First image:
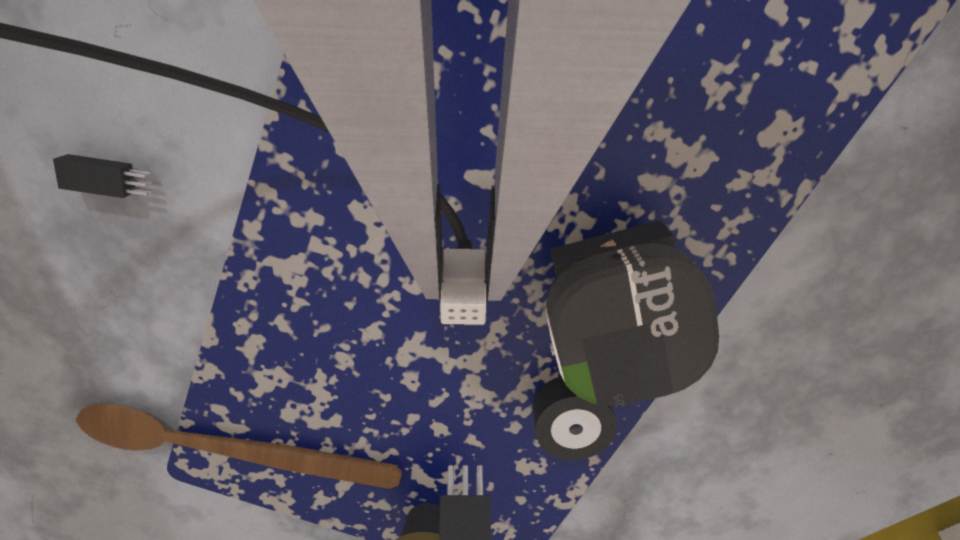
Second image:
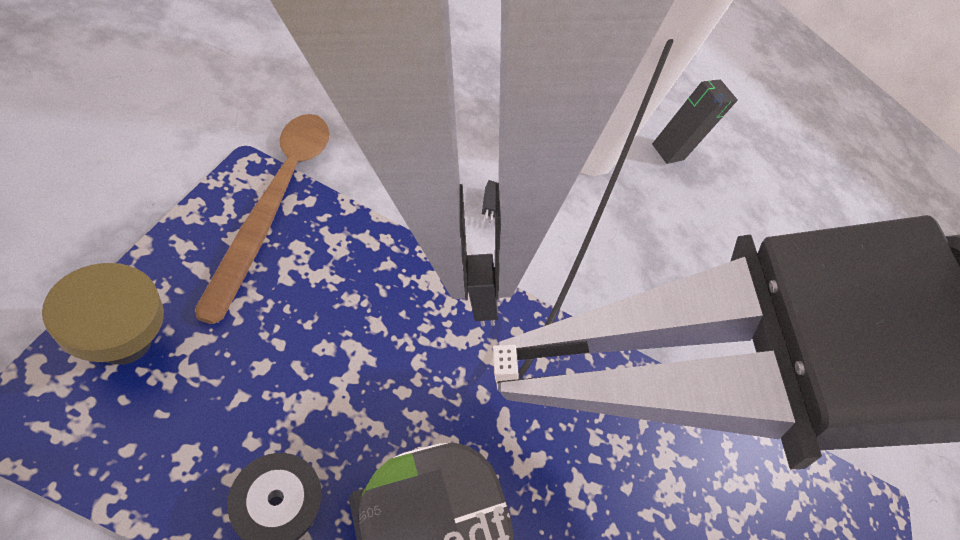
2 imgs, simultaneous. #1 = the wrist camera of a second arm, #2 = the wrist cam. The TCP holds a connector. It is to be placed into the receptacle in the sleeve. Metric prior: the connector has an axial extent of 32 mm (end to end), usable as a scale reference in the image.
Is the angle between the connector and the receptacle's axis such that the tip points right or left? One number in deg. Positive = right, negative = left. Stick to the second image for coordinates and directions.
-0.7
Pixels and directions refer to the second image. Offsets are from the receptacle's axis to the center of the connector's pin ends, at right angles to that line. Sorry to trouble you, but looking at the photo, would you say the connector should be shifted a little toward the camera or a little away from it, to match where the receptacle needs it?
away
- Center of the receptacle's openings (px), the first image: [463, 315]
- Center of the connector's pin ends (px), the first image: [465, 469]
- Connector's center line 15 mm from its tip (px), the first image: [465, 533]
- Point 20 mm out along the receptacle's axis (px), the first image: [461, 373]
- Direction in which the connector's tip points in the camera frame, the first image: [-0.01, -0.75, 0.66]
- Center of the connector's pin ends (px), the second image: [487, 315]
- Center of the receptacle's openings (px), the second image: [505, 358]
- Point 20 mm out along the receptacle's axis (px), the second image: [502, 340]
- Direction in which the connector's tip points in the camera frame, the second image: [0.09, 0.49, 0.87]
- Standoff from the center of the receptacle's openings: 45 mm
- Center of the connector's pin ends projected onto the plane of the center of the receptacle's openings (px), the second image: [496, 362]
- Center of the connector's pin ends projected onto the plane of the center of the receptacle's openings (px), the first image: [467, 322]
